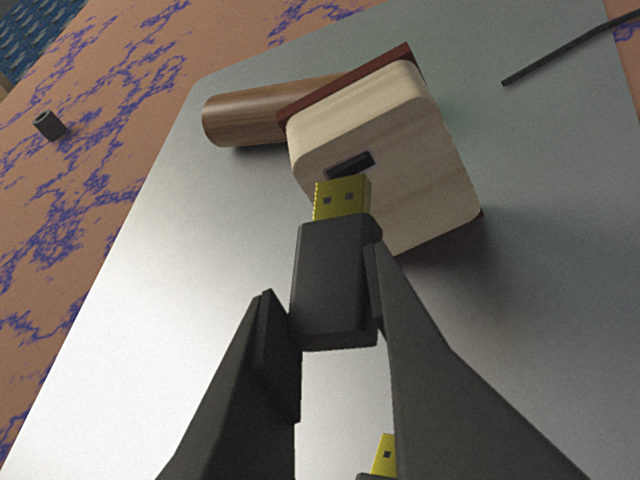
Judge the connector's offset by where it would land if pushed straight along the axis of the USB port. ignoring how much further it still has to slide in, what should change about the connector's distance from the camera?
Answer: make it farther
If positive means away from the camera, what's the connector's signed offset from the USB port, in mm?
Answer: -10.5 mm
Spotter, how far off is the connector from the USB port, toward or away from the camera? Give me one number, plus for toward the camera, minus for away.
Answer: +10.5 mm
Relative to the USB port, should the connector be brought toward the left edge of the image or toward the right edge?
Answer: It should be brought toward the right edge.
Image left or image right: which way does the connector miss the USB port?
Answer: Image left
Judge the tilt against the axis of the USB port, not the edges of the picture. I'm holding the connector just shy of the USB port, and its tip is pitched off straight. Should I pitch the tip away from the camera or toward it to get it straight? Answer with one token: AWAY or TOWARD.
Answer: AWAY
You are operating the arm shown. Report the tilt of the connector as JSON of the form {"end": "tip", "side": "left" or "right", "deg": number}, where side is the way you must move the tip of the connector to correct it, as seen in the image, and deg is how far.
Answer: {"end": "tip", "side": "left", "deg": 15.7}
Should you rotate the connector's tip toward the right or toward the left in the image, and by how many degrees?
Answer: Toward the left, 15.7°
